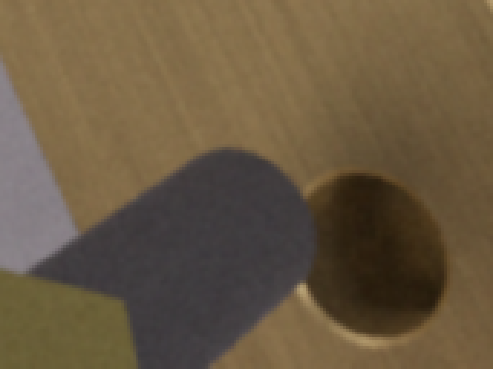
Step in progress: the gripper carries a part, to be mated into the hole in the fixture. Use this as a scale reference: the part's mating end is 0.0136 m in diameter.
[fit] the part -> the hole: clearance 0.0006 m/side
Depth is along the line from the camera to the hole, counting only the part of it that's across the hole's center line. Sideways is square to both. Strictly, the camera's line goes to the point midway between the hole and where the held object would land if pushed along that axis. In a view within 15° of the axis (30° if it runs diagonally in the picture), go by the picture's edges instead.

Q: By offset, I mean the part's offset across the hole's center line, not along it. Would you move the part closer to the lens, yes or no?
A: Yes
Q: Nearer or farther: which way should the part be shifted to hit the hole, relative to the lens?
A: Nearer
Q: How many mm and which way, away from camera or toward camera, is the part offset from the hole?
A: 1.7 mm away from the camera.
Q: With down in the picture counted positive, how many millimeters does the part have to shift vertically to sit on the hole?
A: 6.7 mm
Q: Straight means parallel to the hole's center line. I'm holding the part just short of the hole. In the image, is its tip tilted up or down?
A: Up
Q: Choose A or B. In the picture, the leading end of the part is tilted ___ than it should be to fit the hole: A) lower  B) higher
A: B
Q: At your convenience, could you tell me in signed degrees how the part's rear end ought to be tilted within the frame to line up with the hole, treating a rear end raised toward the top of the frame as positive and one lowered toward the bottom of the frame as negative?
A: +7°
